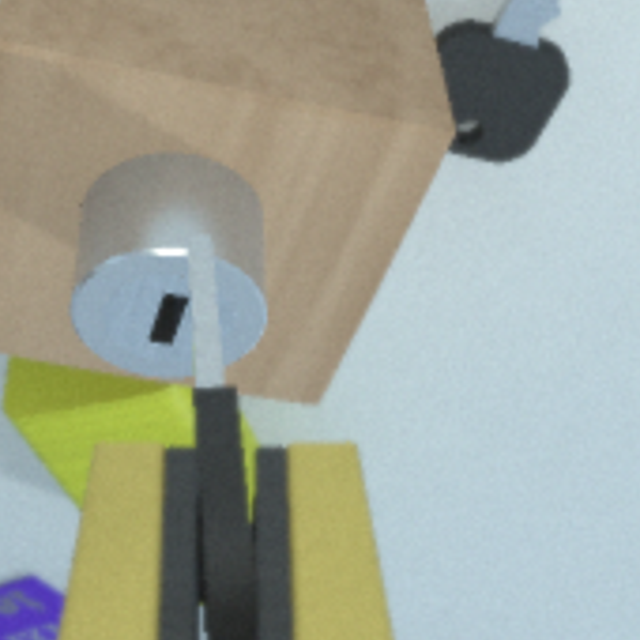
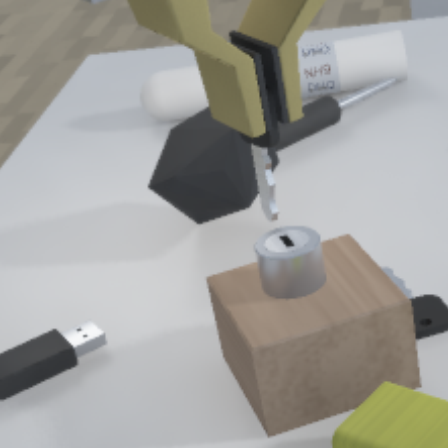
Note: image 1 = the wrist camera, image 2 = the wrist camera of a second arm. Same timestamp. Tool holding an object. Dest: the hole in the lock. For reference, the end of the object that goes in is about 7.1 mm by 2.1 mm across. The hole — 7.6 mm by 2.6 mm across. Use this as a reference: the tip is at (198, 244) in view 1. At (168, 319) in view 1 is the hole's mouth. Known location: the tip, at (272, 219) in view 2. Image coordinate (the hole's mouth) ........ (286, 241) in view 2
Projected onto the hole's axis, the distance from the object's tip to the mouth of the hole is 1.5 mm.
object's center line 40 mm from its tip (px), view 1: (228, 614)
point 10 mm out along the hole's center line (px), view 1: (165, 398)
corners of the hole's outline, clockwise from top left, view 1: (164, 292), (189, 296), (172, 345), (147, 340)
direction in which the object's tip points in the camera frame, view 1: [-0.07, -0.51, 0.86]
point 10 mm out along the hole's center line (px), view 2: (281, 211)
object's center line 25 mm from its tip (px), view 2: (259, 141)
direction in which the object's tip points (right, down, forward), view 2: [0.17, 0.90, 0.39]
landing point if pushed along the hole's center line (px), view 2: (273, 224)
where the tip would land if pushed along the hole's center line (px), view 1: (198, 232)
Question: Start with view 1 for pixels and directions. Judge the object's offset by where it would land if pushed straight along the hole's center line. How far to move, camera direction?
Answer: 12.3 mm away from the camera.
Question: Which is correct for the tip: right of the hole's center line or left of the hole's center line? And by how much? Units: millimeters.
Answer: right, 2.6 mm
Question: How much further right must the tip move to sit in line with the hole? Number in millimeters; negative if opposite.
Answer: -2.6
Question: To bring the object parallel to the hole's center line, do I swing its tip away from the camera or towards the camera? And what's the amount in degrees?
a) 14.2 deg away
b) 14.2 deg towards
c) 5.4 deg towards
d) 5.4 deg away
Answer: c
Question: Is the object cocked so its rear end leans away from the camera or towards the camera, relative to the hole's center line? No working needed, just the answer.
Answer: towards
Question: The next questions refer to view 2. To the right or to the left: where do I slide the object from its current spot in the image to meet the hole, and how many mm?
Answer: To the right, 3.1 mm
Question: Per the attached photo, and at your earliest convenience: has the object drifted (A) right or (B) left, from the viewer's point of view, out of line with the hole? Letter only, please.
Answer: B
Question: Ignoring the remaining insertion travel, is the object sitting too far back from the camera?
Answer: Yes.
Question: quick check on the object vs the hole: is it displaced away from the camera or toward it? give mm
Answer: away from the camera, 12.2 mm
